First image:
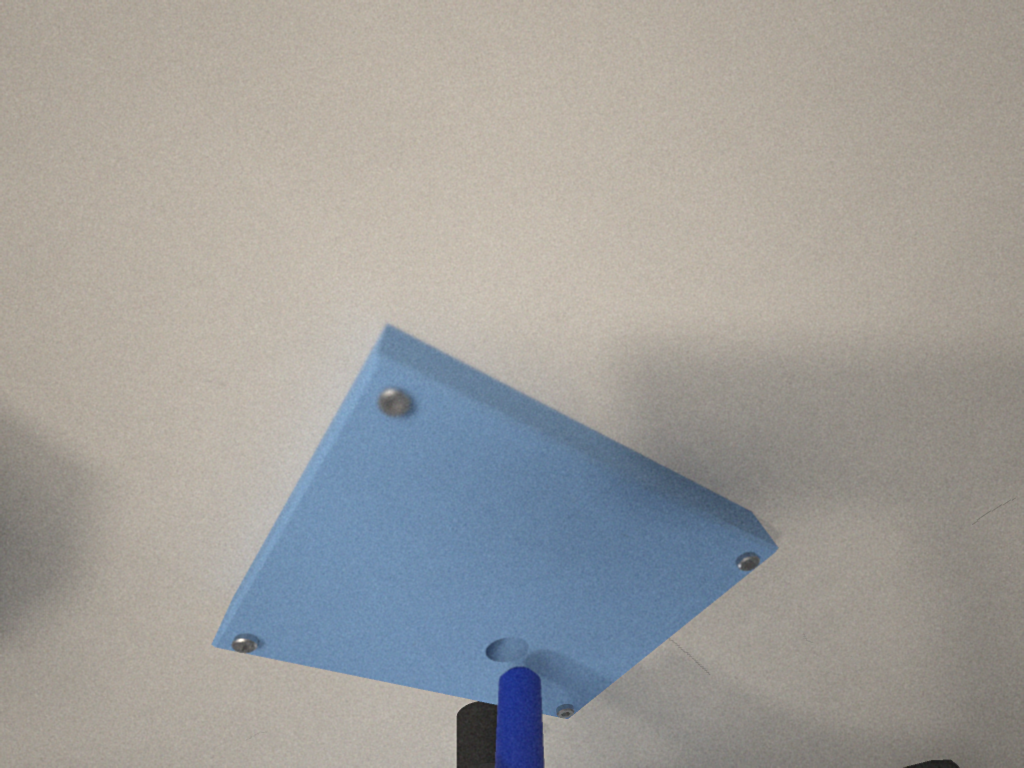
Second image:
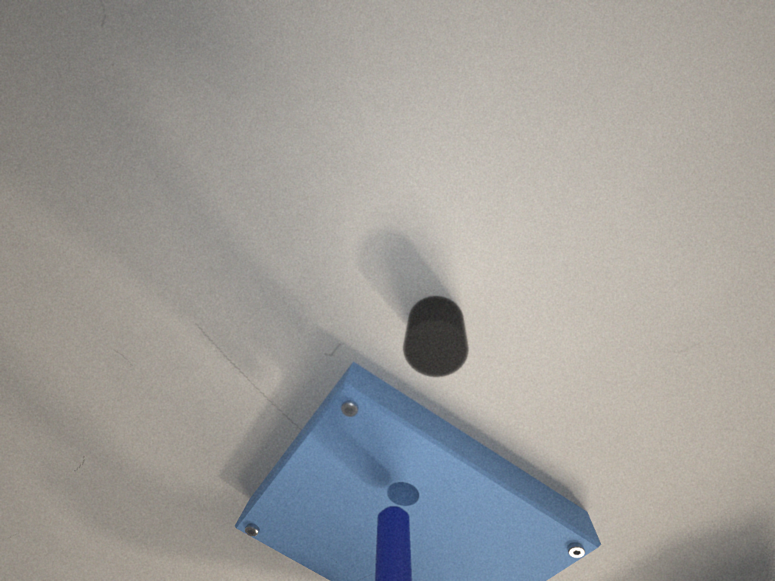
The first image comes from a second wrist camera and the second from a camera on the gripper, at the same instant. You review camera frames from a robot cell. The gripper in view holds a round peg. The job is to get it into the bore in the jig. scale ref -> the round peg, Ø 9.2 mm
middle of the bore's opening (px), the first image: [507, 650]
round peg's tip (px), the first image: [519, 675]
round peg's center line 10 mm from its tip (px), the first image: [519, 725]
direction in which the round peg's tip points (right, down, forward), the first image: [0.00, -0.44, 0.90]
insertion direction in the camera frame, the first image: [-0.12, -0.51, 0.85]
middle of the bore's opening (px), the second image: [403, 494]
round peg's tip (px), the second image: [393, 512]
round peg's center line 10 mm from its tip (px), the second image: [393, 550]
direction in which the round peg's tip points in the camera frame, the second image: [0.00, -0.44, 0.90]
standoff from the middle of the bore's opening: 6.1 mm
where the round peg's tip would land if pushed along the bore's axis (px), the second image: [395, 494]
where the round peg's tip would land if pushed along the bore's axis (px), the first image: [516, 647]

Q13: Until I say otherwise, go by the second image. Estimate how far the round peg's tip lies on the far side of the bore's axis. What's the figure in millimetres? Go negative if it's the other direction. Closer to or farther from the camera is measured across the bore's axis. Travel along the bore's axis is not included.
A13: 0.5

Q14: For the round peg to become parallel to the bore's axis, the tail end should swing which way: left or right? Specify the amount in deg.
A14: 7.2° left

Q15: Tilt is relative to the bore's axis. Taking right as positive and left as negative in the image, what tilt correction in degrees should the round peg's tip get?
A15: 7.2°

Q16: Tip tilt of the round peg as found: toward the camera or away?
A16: As found, the tip is tilted 4.6° toward the camera.

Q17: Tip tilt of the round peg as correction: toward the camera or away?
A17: As correction, the tip should be tilted 4.6° away from the camera.

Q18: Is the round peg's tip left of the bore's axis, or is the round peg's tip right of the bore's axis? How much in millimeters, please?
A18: 2.2 mm left

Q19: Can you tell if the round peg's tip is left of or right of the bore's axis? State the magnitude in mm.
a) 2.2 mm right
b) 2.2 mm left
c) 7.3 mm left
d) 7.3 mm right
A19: b
